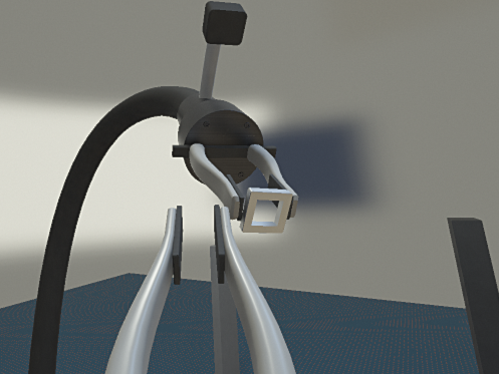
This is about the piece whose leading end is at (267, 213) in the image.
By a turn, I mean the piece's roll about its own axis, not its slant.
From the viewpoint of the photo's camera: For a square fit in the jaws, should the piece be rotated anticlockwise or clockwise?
Anticlockwise
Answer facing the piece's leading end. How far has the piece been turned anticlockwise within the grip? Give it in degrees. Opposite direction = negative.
-5
